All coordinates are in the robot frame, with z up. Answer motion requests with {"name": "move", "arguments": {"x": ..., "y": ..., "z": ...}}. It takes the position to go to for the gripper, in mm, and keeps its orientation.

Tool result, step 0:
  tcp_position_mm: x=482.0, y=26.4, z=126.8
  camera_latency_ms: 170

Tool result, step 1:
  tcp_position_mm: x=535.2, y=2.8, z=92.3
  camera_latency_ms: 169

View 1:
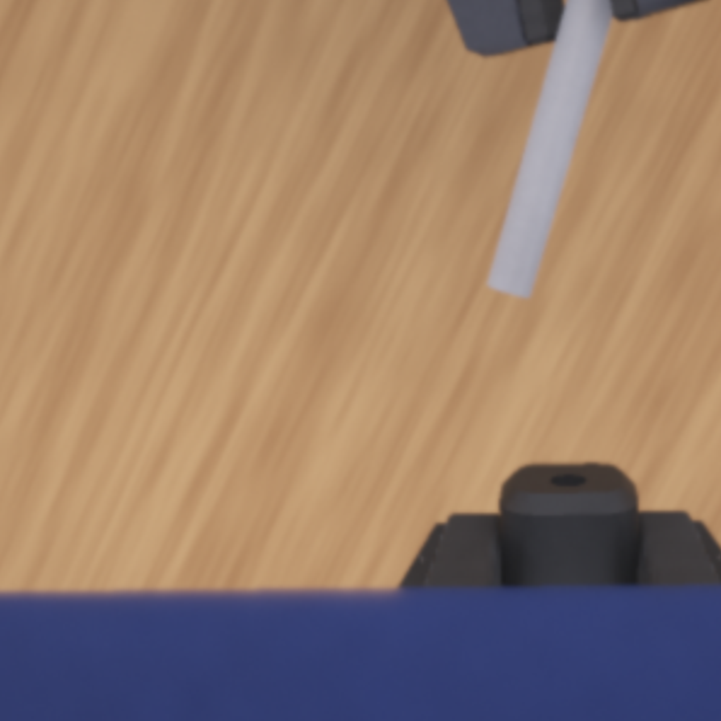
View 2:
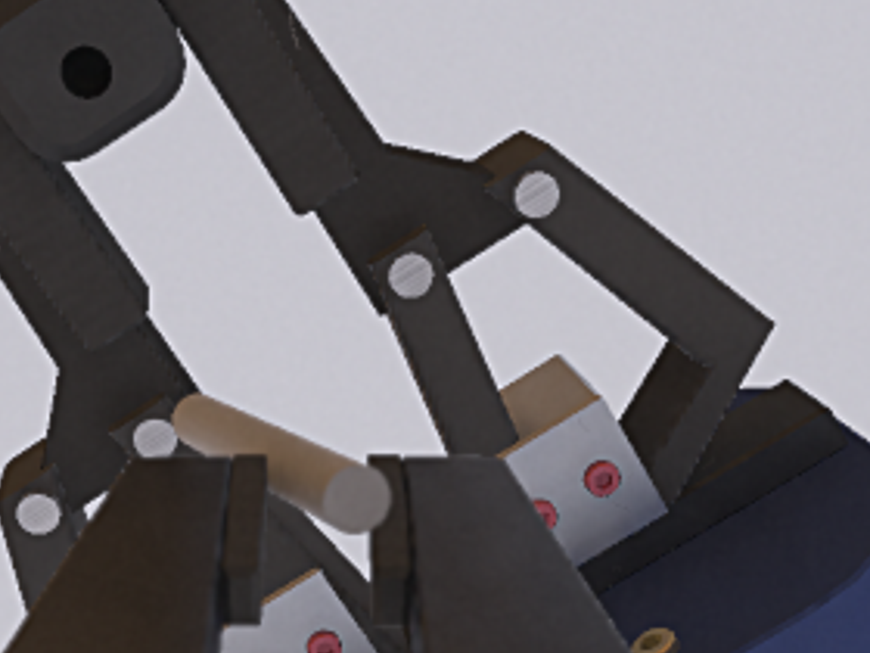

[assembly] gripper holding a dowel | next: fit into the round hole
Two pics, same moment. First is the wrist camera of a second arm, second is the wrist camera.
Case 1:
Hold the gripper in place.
{"name": "move", "arguments": {"x": 535.2, "y": 2.8, "z": 92.3}}

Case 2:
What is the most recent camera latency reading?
169 ms
